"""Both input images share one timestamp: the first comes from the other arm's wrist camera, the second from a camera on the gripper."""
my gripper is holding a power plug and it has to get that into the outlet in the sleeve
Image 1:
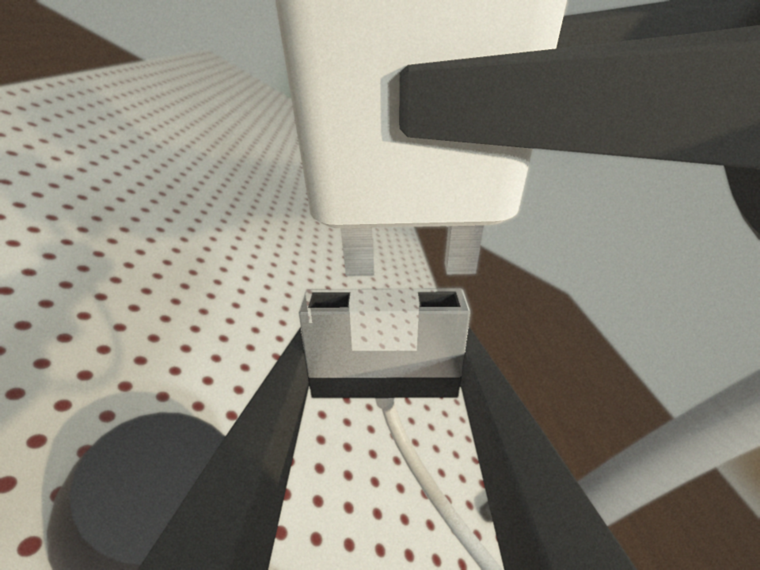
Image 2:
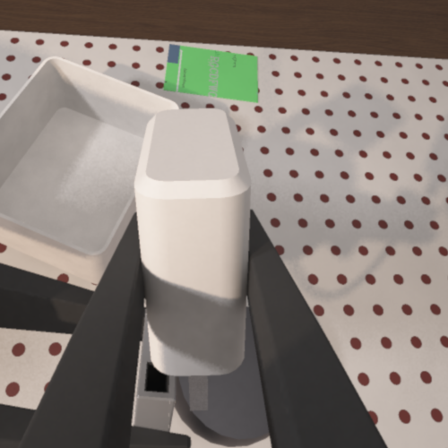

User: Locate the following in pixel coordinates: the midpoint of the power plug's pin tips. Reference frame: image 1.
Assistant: (409, 271)

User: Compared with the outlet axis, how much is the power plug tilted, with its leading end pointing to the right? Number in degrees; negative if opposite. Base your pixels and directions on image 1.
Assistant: 1

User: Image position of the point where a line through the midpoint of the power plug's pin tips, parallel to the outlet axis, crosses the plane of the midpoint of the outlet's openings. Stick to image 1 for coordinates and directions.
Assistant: (409, 275)

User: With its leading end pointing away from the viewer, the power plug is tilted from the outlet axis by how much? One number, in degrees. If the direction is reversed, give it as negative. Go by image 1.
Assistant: 9

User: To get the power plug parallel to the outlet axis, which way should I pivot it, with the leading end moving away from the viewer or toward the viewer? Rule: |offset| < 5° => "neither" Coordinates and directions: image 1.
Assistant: Toward

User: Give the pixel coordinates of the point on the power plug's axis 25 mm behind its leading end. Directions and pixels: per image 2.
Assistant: (195, 281)

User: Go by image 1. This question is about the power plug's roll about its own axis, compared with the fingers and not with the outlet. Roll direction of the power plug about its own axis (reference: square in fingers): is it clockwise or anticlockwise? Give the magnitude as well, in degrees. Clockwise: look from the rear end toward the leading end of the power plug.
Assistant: 0°

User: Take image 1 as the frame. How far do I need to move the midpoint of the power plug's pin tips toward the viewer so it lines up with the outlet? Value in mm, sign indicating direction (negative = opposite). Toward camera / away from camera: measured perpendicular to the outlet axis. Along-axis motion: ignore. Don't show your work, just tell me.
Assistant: 9.9

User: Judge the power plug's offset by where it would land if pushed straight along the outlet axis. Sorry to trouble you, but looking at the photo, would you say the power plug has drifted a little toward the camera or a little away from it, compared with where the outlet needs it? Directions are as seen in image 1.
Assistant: away

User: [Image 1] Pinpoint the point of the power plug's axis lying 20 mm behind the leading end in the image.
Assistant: (412, 187)

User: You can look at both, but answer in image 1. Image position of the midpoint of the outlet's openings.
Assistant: (384, 299)

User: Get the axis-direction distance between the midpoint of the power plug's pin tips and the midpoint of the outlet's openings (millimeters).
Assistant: 1.1 mm

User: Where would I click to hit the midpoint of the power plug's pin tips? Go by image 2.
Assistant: (197, 358)

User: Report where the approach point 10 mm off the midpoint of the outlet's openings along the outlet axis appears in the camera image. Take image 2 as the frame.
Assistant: (163, 312)

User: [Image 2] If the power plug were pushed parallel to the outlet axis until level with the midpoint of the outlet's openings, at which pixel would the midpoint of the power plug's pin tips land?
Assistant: (197, 361)

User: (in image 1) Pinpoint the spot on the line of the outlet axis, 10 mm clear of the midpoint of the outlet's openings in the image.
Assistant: (383, 255)

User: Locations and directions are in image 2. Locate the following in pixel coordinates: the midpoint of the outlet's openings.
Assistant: (159, 339)
